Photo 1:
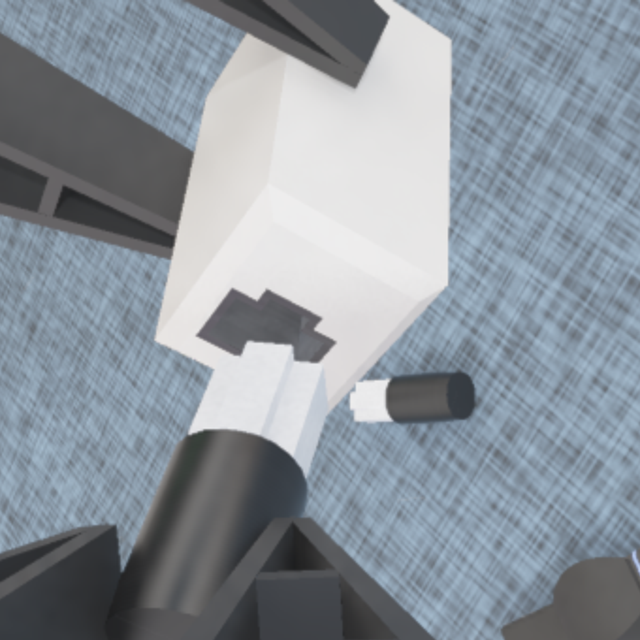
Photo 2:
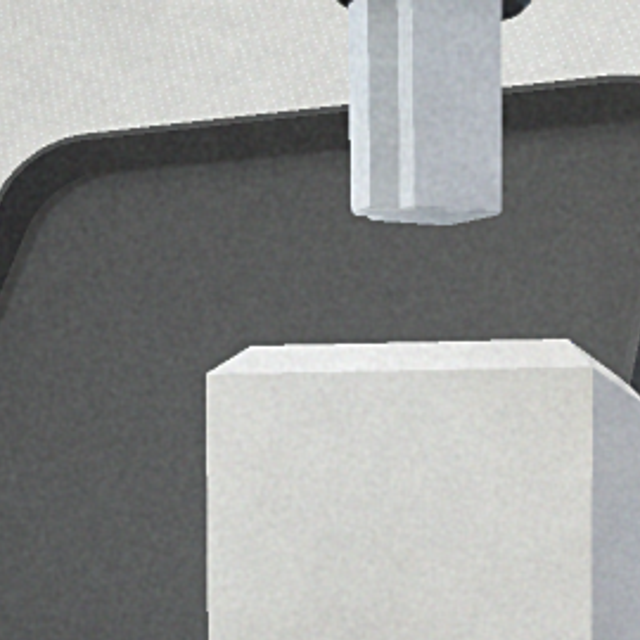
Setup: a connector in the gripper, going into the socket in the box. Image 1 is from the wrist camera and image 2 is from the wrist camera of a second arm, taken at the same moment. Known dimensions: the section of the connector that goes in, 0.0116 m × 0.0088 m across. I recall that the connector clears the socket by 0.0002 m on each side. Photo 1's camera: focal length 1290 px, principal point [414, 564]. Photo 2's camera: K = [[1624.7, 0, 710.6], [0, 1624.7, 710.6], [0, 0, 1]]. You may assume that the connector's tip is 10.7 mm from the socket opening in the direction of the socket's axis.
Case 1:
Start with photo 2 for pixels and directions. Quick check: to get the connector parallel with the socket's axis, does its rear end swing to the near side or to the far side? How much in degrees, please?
Far side, 9°

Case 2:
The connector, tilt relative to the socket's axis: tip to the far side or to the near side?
Far side

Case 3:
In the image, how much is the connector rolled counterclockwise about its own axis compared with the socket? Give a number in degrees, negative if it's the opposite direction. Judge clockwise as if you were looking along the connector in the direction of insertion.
37

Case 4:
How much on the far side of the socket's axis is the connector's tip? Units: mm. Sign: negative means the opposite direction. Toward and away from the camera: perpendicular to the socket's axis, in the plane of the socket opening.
1.2

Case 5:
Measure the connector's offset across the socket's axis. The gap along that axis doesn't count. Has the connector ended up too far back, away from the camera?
Yes
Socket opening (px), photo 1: [266, 338]
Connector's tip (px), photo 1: [275, 380]
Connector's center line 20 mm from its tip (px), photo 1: [228, 510]
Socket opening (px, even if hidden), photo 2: [489, 359]
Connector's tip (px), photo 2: [432, 217]
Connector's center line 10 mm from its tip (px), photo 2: [431, 77]
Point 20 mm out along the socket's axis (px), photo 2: [489, 89]
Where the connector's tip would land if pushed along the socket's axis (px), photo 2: [433, 360]
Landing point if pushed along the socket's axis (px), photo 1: [284, 315]

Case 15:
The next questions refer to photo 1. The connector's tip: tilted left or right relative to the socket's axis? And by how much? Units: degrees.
Right, 9°
